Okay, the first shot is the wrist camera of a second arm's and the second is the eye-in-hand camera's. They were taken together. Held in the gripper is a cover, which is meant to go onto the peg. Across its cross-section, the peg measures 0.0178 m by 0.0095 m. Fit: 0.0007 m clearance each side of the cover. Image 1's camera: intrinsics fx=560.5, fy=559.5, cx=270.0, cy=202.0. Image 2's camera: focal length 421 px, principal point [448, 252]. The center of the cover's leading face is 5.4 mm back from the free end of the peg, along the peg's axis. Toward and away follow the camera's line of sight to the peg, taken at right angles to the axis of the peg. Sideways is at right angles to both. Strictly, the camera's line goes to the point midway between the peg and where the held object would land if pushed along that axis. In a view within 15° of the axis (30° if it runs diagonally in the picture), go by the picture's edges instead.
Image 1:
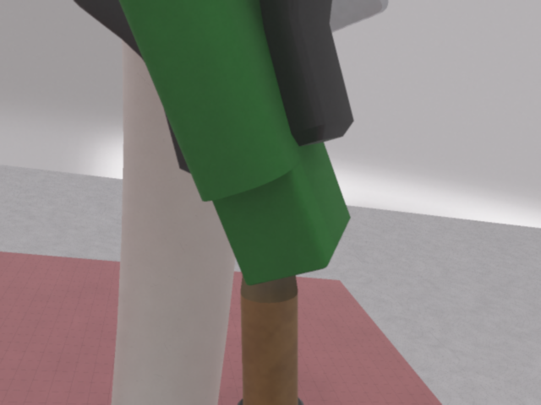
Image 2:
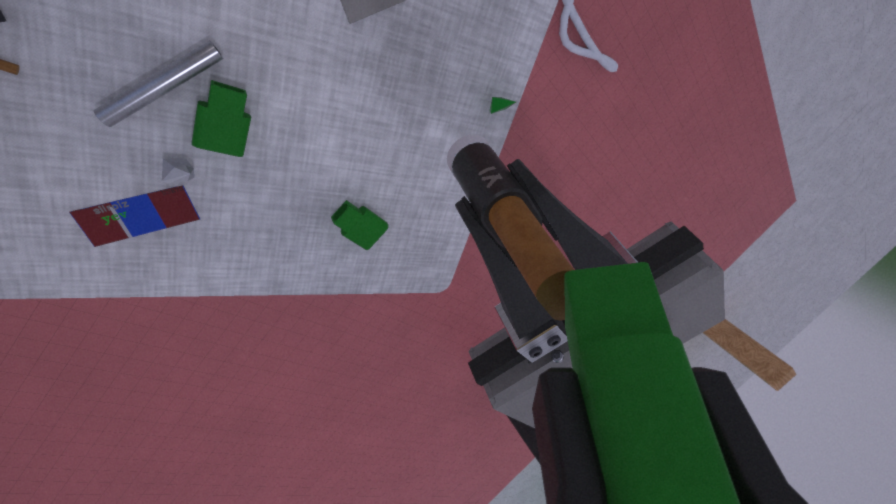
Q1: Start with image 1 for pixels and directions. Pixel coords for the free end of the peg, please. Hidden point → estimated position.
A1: [269, 282]
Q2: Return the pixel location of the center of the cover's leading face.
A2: [302, 249]
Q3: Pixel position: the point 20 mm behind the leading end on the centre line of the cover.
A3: [261, 140]
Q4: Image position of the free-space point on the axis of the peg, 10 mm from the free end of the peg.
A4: [268, 226]
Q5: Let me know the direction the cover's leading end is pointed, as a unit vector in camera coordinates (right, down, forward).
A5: [0.35, 0.91, 0.21]
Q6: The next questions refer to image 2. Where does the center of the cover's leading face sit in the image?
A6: [601, 298]
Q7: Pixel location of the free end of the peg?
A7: [564, 296]
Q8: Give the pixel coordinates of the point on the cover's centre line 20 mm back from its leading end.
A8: [627, 402]
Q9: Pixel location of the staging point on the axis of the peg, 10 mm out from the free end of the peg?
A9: [590, 334]
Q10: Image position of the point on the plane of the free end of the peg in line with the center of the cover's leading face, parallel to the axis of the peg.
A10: [587, 278]
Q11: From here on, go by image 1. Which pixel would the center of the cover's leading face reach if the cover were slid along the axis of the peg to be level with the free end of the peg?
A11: [302, 279]
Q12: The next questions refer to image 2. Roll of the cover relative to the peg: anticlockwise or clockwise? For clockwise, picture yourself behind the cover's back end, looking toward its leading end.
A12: clockwise
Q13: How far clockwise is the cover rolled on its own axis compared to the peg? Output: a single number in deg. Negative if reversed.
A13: +19
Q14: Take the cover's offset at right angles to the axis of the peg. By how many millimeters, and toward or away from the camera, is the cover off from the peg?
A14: 1.1 mm toward the camera.
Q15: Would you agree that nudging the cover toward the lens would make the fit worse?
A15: Yes
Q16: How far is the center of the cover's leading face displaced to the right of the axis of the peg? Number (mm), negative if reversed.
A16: +5.8
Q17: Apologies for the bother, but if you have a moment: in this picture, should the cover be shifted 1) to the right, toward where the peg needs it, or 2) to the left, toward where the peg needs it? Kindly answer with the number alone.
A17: 2
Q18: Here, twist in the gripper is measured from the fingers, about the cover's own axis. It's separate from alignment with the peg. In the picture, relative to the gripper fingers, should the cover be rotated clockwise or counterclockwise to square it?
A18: It should be rotated clockwise.
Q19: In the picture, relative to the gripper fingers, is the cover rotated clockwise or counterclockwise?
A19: It's rotated counterclockwise.
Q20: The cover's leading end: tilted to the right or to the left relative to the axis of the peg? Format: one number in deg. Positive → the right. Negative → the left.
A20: +20
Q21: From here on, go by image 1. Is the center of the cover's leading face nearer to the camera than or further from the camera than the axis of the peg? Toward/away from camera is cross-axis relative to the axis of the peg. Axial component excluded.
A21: further
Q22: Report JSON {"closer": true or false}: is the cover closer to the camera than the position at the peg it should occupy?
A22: {"closer": false}
